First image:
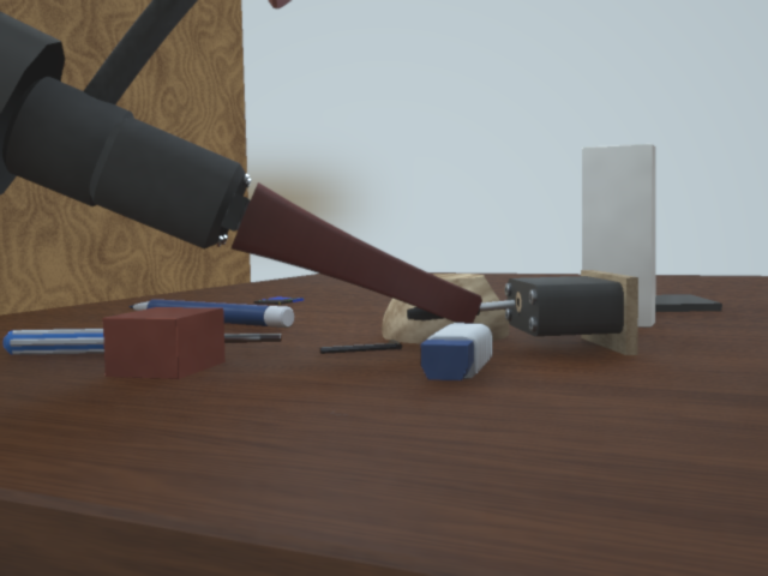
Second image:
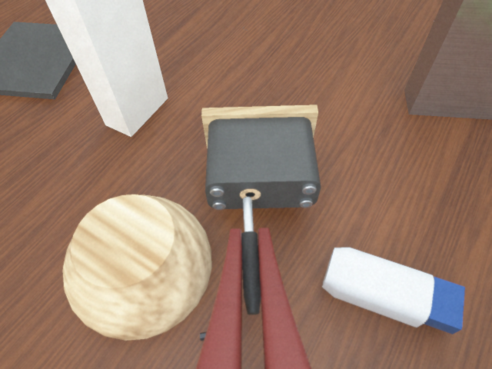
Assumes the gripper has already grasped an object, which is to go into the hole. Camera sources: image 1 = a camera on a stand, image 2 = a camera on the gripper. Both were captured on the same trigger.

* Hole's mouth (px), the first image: (518, 302)
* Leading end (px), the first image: (515, 304)
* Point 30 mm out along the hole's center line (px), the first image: (455, 304)
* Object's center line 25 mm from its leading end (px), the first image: (463, 309)
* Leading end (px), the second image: (247, 198)
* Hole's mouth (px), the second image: (250, 194)
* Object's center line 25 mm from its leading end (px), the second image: (249, 249)
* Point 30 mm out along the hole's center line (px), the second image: (251, 255)
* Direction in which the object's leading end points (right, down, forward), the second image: [-0.04, -0.86, 0.51]
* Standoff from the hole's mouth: 0.12 cm
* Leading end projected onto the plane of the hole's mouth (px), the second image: (247, 195)
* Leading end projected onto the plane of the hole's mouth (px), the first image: (517, 304)
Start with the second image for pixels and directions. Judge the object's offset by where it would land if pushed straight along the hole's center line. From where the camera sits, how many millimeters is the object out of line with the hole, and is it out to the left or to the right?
1.4 mm, to the left
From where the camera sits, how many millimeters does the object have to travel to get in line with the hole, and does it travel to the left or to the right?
1.4 mm, to the right
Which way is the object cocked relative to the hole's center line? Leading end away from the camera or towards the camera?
Towards
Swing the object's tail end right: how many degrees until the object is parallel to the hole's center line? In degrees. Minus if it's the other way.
-1
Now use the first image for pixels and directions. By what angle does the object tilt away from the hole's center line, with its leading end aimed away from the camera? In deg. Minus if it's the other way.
1
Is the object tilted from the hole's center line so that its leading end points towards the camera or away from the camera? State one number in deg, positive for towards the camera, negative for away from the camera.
-1
